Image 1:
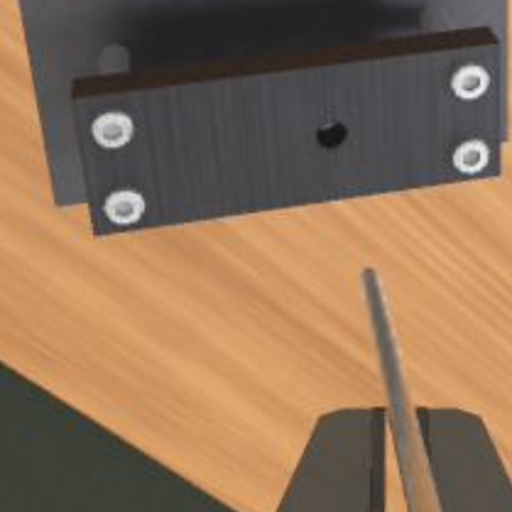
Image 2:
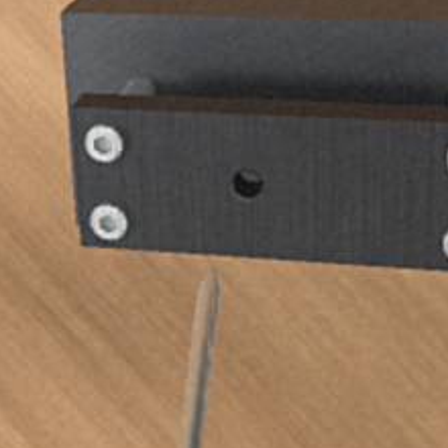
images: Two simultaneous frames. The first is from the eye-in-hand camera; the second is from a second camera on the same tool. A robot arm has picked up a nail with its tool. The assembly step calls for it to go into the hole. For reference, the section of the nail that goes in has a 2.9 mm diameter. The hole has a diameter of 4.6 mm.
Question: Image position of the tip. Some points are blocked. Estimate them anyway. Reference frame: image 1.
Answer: [366, 267]
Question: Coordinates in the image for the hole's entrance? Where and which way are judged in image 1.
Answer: [331, 136]
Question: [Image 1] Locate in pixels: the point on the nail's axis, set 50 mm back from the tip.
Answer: [411, 456]
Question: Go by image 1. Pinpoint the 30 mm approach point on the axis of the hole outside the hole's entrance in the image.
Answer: [365, 246]
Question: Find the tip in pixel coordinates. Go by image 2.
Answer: [212, 267]
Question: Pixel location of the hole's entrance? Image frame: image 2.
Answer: [246, 186]
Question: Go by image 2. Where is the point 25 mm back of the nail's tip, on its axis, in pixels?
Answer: [193, 423]
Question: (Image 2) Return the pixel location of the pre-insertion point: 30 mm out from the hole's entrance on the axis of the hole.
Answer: [212, 280]
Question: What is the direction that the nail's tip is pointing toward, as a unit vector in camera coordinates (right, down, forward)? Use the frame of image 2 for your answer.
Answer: [0.12, -0.59, 0.80]
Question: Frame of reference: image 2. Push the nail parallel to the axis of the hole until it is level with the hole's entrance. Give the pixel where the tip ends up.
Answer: [247, 170]
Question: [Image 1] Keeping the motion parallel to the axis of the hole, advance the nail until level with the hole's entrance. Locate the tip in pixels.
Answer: [331, 151]
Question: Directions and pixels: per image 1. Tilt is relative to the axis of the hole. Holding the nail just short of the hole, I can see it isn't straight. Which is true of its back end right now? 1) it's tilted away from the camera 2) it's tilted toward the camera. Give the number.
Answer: 2
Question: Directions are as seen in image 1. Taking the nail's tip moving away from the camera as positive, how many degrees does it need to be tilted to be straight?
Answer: -17°
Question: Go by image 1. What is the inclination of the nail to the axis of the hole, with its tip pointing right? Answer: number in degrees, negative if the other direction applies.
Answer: 1
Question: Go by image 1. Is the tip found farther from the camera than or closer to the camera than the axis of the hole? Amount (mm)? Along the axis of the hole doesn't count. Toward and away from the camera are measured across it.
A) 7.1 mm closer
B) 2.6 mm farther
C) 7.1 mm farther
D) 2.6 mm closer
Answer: B
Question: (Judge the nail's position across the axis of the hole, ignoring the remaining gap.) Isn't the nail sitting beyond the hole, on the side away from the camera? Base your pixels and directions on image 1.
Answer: Yes
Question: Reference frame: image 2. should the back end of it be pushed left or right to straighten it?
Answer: left
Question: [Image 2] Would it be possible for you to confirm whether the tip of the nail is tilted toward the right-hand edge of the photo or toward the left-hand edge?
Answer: It is tilted toward the left-hand edge.
